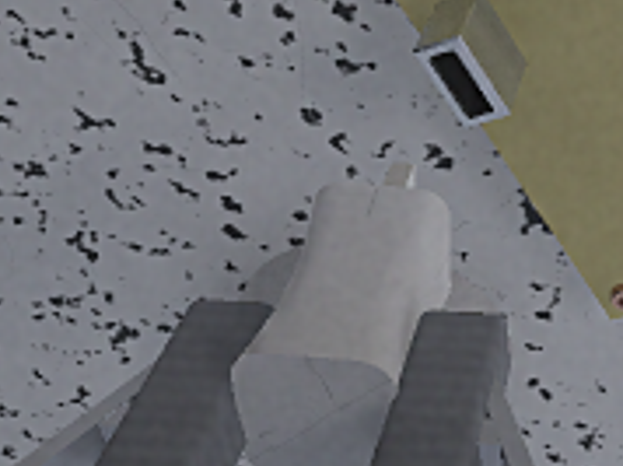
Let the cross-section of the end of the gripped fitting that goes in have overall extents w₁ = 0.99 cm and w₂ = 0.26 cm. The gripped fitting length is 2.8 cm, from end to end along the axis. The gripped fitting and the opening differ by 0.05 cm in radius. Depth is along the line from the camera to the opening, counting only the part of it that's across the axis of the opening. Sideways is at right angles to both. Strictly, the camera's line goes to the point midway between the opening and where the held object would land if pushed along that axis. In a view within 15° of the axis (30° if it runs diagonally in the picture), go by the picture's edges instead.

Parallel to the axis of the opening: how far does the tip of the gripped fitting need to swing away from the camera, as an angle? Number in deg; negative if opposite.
-2
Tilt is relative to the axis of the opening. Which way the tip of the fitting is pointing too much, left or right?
It points too much to the left.
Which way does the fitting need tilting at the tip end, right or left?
Right
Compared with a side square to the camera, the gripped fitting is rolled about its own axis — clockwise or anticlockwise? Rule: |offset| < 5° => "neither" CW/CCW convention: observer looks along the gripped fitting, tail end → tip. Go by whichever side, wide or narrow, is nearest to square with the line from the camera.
anticlockwise
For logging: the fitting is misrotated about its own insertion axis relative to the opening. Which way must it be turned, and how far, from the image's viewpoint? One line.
counterclockwise 29 degrees
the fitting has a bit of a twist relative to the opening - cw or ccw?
cw
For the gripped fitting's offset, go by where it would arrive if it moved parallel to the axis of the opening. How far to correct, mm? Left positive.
-1.3 mm
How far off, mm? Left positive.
1.3 mm
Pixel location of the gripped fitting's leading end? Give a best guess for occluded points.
[404, 192]
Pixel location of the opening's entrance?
[461, 85]
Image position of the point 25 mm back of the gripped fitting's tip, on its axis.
[329, 391]
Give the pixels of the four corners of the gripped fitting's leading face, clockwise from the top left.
[393, 162], [414, 164], [416, 221], [395, 219]
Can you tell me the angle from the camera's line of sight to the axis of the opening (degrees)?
44°
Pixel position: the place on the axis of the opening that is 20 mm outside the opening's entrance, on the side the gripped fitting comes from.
[413, 198]
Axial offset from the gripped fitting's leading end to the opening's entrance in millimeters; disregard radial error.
18.4 mm
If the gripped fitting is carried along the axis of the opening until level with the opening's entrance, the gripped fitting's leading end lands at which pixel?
[449, 88]
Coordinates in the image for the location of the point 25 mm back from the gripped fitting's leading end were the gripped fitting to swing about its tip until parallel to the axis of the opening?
[318, 392]
